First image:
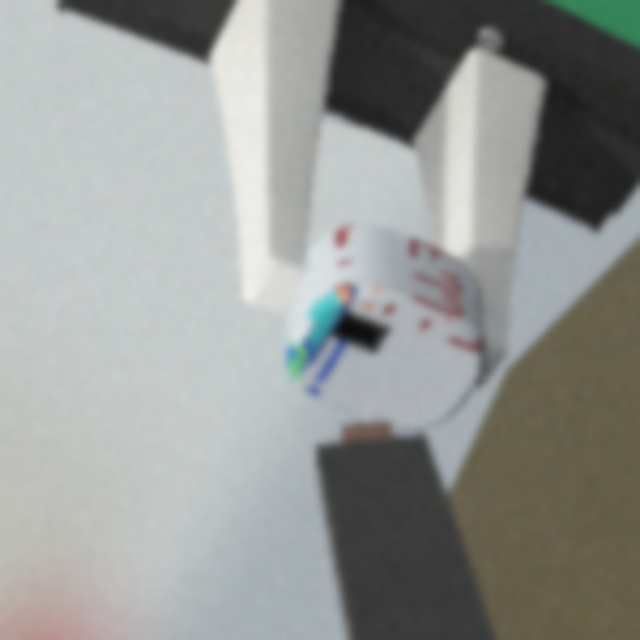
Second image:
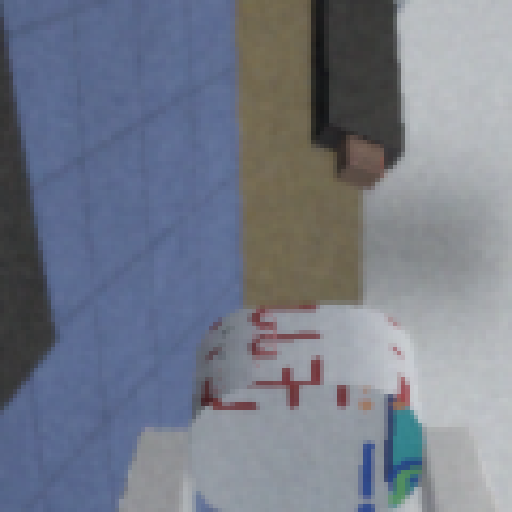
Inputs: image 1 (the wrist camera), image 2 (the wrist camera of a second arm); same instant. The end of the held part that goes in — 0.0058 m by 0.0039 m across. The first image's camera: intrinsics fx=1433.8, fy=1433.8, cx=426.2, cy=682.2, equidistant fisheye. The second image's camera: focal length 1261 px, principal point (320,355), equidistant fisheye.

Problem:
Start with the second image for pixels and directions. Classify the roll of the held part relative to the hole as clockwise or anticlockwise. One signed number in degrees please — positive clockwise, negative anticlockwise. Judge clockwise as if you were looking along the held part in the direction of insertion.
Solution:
-28
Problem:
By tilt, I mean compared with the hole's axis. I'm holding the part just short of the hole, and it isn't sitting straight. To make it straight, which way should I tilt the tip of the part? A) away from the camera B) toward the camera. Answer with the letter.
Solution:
B
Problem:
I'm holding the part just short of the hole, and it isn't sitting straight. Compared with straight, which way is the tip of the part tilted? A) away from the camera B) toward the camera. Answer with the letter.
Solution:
A
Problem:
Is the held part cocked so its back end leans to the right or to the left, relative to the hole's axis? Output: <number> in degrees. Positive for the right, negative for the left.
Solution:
2
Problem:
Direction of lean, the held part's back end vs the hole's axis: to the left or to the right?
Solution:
Right
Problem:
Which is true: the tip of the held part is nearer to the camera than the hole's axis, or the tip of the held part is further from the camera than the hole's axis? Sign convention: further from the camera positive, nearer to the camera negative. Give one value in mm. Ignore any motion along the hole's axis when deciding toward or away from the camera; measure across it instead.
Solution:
-6.7
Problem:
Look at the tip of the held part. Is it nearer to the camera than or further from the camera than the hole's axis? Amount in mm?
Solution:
6.7 mm nearer
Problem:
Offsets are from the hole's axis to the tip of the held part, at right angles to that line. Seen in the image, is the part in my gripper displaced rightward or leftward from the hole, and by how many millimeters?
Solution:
Rightward, 2.8 mm
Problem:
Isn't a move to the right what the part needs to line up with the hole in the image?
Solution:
No
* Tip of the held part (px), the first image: (366,436)
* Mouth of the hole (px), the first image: (360,332)
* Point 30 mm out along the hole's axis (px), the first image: (358,486)
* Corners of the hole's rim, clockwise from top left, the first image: (346,311), (390,328), (374,352), (330,335)
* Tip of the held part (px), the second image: (360,177)
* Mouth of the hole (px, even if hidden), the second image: (351,346)
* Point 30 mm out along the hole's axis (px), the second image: (342,215)
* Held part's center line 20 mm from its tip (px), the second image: (356,78)
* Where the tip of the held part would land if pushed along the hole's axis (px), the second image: (371,301)
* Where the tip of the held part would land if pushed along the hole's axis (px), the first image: (367,289)
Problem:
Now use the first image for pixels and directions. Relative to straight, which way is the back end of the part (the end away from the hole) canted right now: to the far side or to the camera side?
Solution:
Camera side
